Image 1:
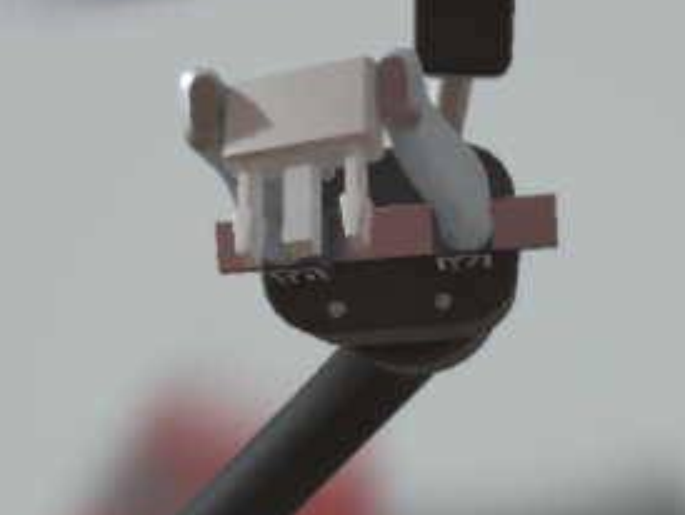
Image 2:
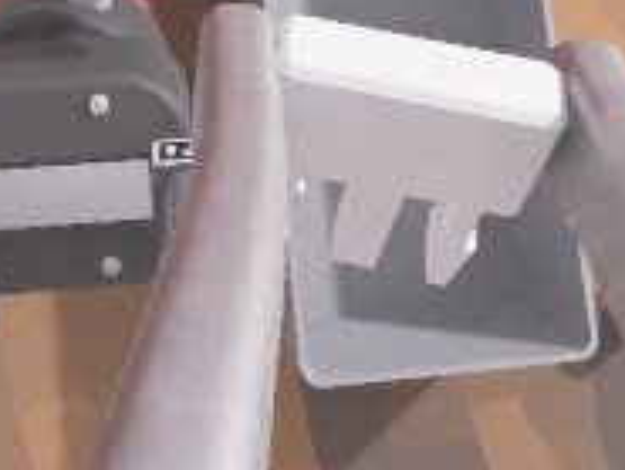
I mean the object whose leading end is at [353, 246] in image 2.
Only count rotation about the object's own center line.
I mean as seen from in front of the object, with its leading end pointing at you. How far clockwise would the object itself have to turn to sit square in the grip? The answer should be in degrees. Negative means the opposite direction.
+6.4
